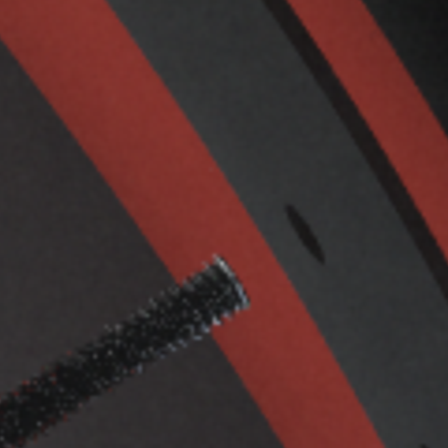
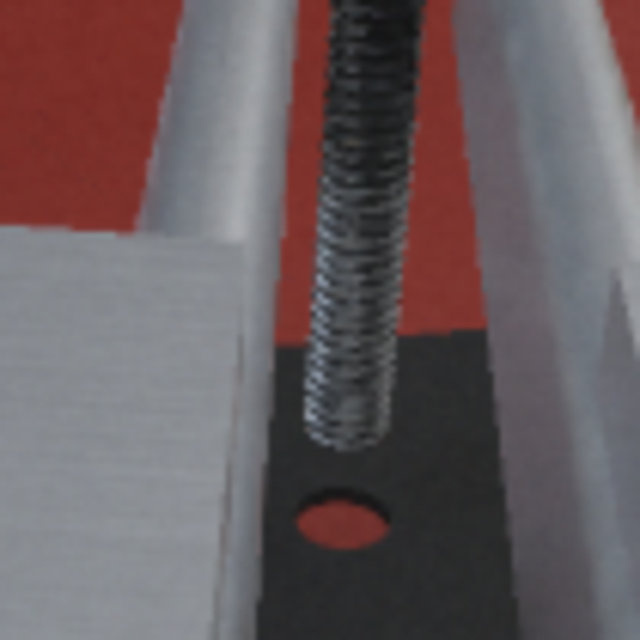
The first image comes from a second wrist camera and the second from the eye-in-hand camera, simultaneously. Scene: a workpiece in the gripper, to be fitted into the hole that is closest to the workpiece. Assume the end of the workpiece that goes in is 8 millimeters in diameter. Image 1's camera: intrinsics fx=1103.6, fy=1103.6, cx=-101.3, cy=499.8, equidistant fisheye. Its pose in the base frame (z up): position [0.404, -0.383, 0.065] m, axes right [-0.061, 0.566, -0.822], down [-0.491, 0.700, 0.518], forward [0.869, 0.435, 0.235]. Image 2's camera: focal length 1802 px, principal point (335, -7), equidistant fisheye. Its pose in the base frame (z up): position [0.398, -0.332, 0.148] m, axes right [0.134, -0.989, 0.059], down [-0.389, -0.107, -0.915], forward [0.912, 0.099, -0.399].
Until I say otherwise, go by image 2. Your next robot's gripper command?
It's lined up and straight, so guide it straight in.

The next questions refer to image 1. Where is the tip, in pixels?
(235, 280)

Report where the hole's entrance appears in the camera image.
(305, 234)

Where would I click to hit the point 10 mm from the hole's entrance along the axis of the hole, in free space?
(240, 274)

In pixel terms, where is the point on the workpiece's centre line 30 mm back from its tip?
(36, 406)

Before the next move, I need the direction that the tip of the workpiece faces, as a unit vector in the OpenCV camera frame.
[0.82, -0.52, -0.24]

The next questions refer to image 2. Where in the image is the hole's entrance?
(342, 517)

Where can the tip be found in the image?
(346, 426)

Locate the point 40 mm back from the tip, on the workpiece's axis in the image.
(376, 30)

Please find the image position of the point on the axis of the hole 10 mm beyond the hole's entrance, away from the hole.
(348, 435)

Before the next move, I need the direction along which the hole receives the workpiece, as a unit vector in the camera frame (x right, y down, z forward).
[-0.06, 0.92, 0.40]

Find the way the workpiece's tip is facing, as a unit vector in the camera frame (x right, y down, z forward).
[-0.06, 0.92, 0.40]

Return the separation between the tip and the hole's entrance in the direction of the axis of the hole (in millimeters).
11 mm

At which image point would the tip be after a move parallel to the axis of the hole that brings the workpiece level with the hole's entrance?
(338, 516)

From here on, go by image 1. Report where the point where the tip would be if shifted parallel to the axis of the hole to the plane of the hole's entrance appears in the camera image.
(306, 236)
